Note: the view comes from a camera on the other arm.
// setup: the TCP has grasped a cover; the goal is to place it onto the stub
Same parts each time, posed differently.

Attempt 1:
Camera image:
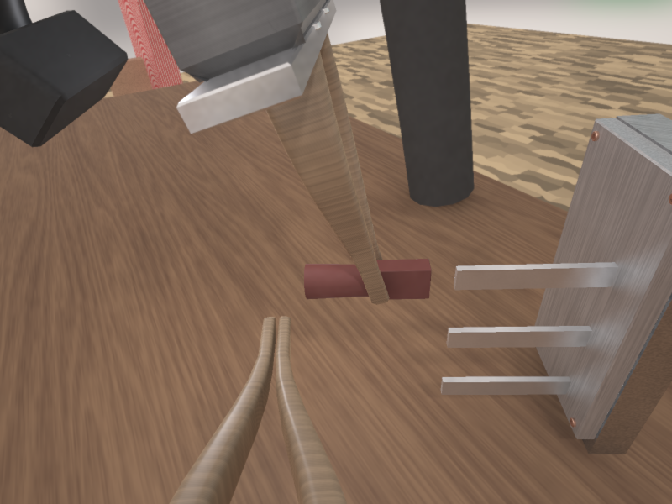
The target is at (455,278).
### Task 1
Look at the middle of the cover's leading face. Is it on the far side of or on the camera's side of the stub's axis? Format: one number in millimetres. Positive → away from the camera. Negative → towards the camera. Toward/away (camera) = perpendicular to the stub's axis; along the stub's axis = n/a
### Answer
0
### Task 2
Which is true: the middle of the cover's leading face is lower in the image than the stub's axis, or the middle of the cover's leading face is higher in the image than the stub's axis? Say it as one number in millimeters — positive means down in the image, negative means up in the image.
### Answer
0
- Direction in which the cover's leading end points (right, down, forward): [1.00, -0.03, -0.08]

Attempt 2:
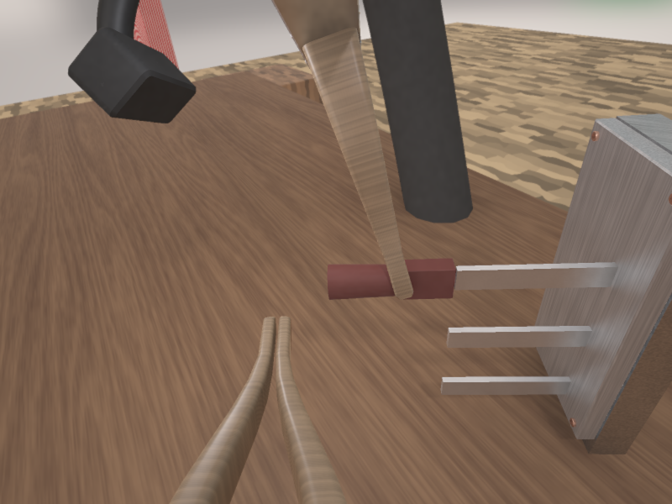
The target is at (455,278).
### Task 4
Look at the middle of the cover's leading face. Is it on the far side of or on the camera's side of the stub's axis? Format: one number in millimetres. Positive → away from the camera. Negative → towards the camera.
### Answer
0
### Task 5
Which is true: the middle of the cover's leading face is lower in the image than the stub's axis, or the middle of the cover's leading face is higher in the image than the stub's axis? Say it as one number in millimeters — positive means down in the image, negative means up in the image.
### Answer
0
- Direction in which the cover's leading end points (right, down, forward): [1.00, -0.03, -0.07]

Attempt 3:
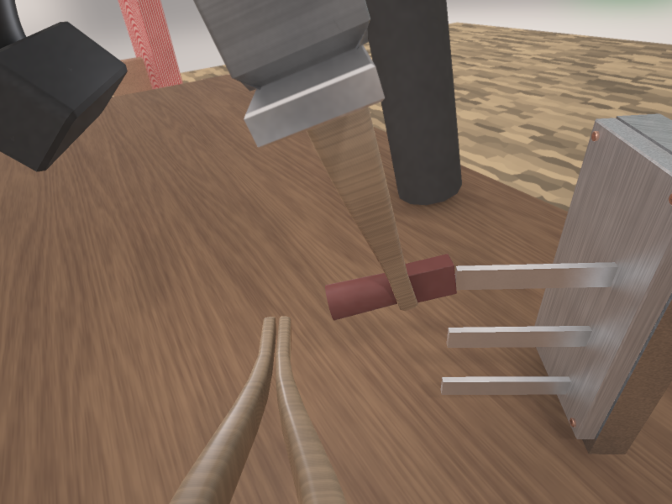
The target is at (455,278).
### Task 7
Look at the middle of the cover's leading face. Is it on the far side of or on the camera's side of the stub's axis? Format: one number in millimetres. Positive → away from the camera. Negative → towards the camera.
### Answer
-4
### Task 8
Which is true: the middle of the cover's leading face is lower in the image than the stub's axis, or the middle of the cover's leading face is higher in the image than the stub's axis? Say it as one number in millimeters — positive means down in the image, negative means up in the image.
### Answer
-2
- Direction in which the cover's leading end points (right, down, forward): [0.97, -0.24, -0.07]

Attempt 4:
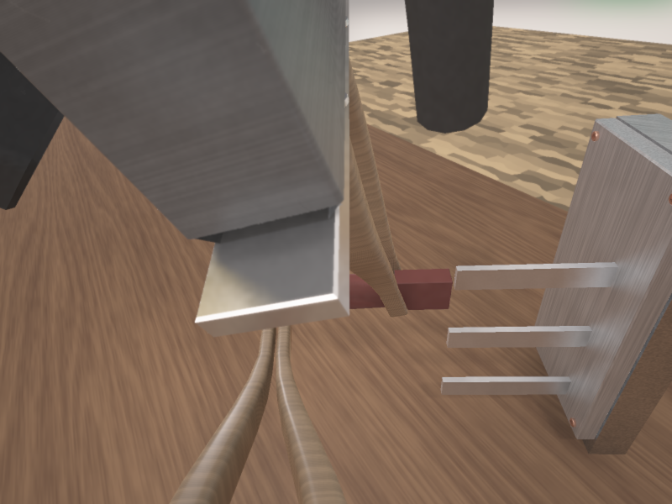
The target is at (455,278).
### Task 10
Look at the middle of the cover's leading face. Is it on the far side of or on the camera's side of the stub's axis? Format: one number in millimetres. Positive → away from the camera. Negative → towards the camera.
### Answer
-5
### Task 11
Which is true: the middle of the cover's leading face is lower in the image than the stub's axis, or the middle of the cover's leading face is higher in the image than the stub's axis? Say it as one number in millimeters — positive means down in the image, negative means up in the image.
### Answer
4
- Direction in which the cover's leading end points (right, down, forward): [1.00, -0.03, -0.07]

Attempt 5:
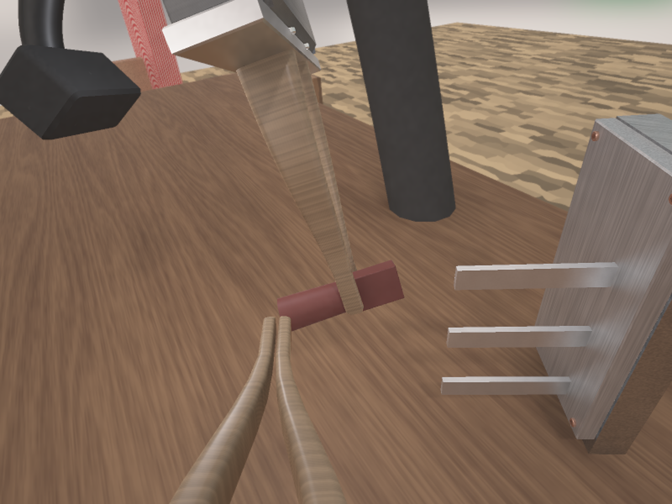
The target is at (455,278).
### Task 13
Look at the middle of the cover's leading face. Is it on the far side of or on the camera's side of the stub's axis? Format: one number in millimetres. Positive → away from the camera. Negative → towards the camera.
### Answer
2
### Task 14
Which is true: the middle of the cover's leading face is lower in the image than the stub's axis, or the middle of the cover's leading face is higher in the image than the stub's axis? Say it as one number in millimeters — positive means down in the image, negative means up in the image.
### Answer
0
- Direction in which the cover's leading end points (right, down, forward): [0.95, -0.31, -0.02]

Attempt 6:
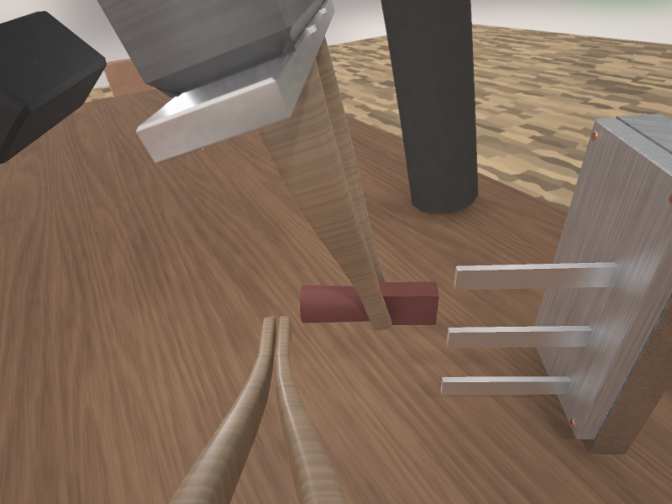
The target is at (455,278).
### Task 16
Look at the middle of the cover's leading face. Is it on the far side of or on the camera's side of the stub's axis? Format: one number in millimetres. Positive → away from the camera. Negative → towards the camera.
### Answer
-13
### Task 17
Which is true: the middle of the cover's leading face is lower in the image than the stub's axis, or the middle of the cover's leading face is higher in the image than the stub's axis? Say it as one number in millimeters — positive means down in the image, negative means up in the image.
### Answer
10
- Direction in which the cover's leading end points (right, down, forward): [1.00, -0.01, -0.08]

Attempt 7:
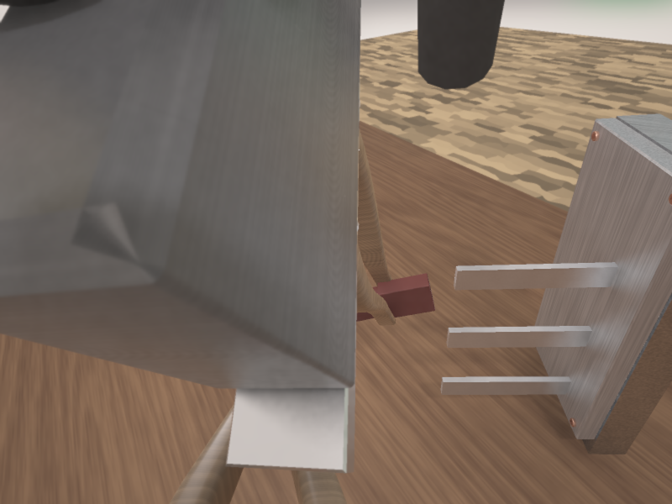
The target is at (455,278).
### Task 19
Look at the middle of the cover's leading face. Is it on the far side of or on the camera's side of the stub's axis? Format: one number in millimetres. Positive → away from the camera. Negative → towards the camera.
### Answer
5
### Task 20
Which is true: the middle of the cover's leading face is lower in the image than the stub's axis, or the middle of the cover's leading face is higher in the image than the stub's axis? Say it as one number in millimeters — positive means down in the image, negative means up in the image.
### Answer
6
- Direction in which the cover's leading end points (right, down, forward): [0.95, -0.20, -0.22]

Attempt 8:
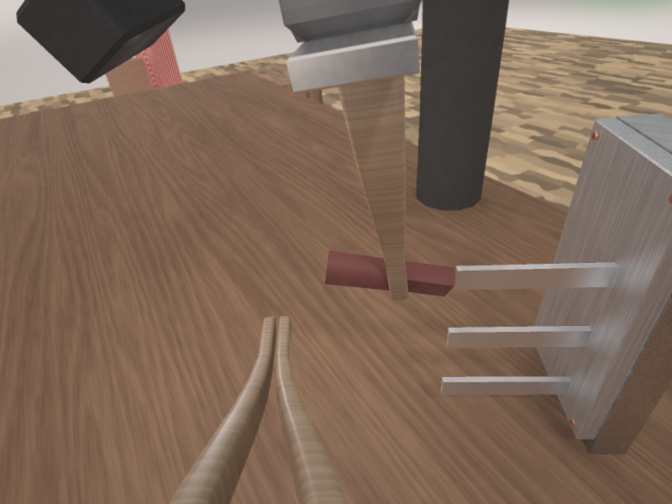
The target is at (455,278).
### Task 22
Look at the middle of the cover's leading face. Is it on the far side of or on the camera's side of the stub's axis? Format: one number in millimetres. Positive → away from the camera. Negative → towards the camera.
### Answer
1
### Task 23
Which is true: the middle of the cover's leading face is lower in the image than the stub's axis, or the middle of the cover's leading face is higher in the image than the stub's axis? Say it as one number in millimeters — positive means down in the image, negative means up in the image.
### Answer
2
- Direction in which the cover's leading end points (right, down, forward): [0.99, 0.13, -0.03]
